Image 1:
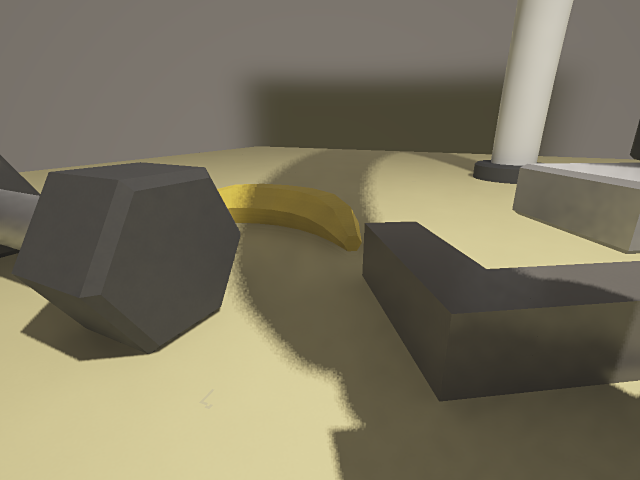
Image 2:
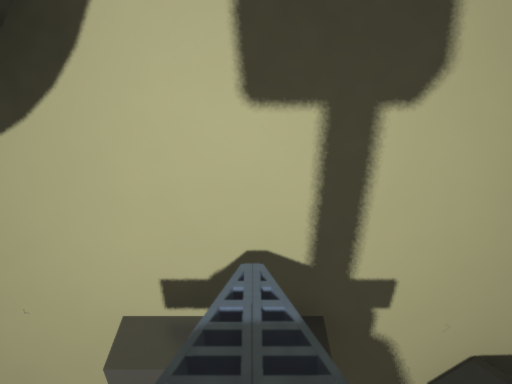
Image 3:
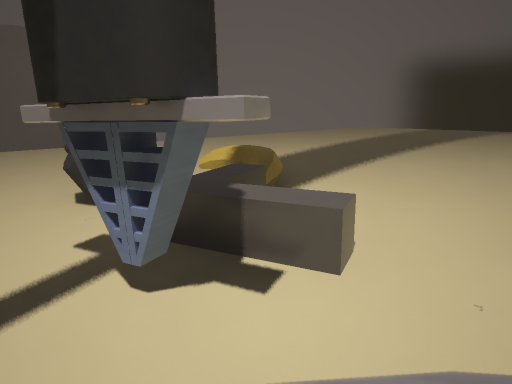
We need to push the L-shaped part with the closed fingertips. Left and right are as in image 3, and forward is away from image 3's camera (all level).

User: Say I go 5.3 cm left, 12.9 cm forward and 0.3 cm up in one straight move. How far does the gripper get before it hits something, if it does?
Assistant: About 4.8 cm
